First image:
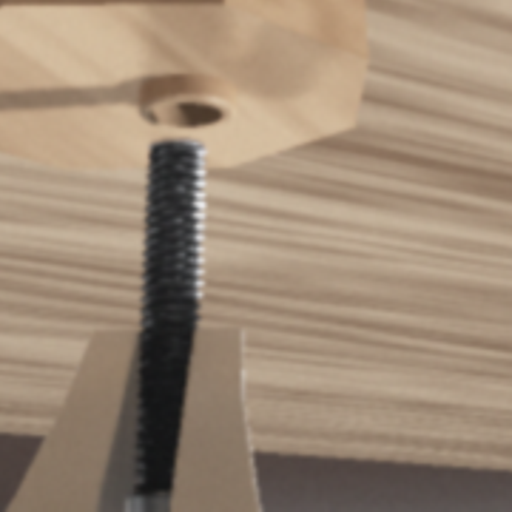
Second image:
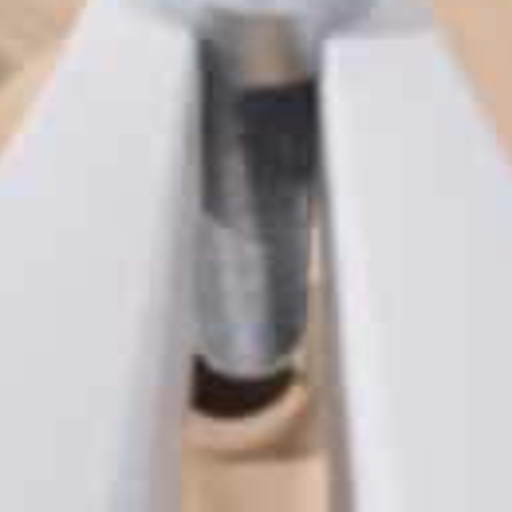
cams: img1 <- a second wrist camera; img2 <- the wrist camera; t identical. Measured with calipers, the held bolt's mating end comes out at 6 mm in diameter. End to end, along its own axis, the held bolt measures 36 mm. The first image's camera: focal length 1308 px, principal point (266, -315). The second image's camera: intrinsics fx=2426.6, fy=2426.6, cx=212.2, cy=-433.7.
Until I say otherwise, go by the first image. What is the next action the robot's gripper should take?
Swing the held bolt's rear end 2.2° to the near side, pivoting on its tip. Move the held bolt 0.001 m right. Then push it straight in.
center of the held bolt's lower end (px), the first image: (177, 145)
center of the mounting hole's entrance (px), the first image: (187, 115)
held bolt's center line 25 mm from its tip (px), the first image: (165, 432)
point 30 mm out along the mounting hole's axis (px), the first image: (179, 457)
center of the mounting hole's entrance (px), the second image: (229, 349)
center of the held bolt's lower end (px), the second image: (247, 323)
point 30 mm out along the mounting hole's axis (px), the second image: (226, 48)
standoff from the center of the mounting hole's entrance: 0.003 m
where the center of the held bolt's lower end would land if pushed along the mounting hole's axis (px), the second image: (247, 347)
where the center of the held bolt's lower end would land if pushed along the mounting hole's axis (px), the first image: (177, 116)
